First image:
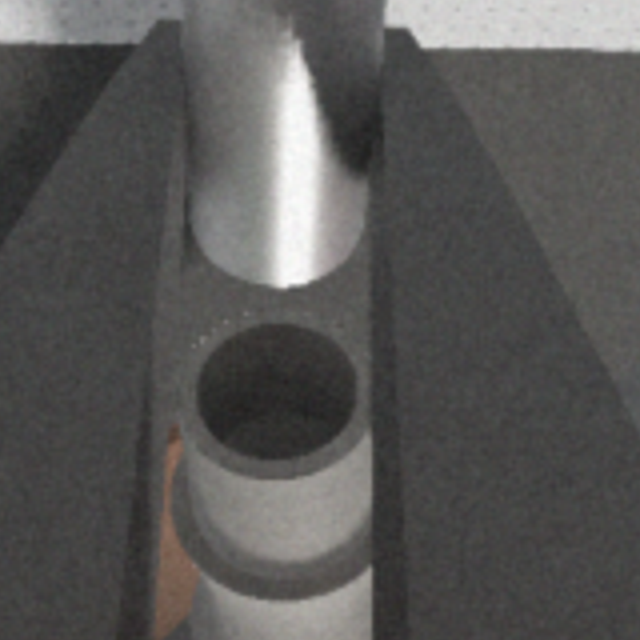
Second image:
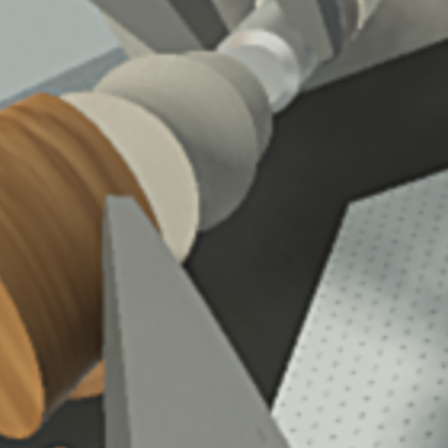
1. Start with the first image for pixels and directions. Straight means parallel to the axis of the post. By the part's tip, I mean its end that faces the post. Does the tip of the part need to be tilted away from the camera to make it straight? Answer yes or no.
no
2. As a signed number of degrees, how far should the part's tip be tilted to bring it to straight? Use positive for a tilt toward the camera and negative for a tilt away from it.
+6°
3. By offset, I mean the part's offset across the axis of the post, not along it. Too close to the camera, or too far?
Too close.
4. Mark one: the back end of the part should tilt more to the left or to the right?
left
